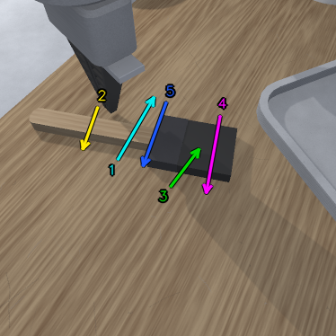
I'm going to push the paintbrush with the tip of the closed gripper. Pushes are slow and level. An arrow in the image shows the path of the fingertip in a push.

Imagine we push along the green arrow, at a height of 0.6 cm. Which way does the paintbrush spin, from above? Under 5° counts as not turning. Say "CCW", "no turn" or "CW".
CCW
